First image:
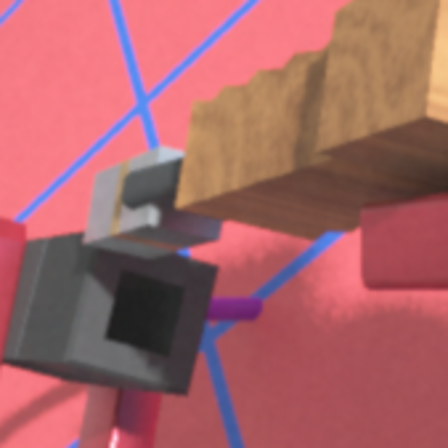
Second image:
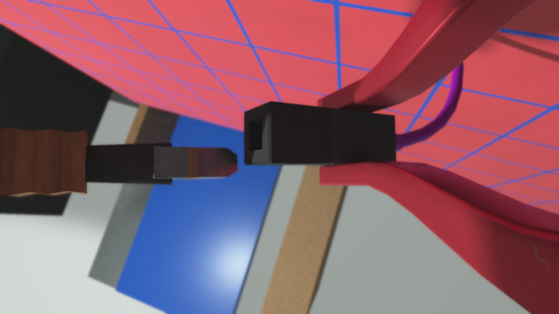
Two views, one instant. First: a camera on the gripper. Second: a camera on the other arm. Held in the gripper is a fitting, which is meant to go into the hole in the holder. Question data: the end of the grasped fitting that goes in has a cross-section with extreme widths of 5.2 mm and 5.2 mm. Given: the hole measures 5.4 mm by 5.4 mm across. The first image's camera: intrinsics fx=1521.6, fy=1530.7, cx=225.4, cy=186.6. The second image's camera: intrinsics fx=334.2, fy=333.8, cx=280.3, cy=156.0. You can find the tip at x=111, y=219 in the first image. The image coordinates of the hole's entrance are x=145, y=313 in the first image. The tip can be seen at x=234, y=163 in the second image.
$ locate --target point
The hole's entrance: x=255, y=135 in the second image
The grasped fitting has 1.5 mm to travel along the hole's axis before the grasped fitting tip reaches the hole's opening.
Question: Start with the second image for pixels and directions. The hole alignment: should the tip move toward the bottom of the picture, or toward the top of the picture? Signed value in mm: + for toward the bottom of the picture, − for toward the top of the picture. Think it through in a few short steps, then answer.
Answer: Tip at x=234, y=163, hole at x=255, y=135
Gap along the axis ≈ 1.5 mm
Pushed straight in, it lands at x=242, y=163
Its miss has a component of 28.9 px toward the bottom of the picture
Scale that way ≈ 5.46 px/mm
Offset = 28.9 / 5.46 = 5.3 mm
Final answer: -5.3
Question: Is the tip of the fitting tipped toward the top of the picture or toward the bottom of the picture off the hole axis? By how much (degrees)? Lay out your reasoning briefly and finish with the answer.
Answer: Tip at x=234, y=163
30 mm back along its center line: x=40, y=163
If it were straight, that would be at x=38, y=162
The difference has a component of 1.8 px toward the bottom of the picture
At about 6.91 px/mm, that's 1.8 / 6.91 = 0.3 mm
Its tail end leans asin(0.3 / 30) = 1° that way, so its tip points toward the top of the picture
Final answer: up, 1°
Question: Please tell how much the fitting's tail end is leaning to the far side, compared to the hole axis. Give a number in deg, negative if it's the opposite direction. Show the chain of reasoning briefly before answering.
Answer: If it were straight, the fitting would be seen about 67° from end-on
It's seen about 71° from end-on
Its tail end leans 71 - 67 = 4° to the far side, so its tip points to the near side
Final answer: 4
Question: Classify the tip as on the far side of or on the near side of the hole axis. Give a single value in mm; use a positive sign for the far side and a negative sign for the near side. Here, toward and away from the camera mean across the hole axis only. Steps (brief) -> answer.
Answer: The second image: tip at x=234, y=163, hole at x=255, y=135
The first image: tip at x=111, y=219, hole at x=145, y=313
Let g be the gap along the axis, d the offset away from the second image's camera, and s the offset downward in the second image
s ≈ 5.3 mm
In the second image it looks 3.5 mm out along the axis: 0.9 g + 0.44 d - 0.02 s = 3.5
In the first image it looks -6.8 mm across the axis (down is positive): -0.94 d - 0.34 s = -6.8
Solving: g = 1.4 mm, d = 5.3 mm
Final answer: 5.3
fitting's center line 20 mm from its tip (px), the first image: x=225, y=181
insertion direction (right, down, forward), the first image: [-0.41, 0.08, 0.91]
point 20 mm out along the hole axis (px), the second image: x=131, y=128
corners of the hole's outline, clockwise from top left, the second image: x=248, y=122, x=262, y=117, x=262, y=149, x=248, y=151
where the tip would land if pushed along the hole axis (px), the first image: x=105, y=220
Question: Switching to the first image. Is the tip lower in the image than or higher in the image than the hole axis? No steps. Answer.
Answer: higher
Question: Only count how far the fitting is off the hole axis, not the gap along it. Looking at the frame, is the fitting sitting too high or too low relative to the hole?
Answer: Too high
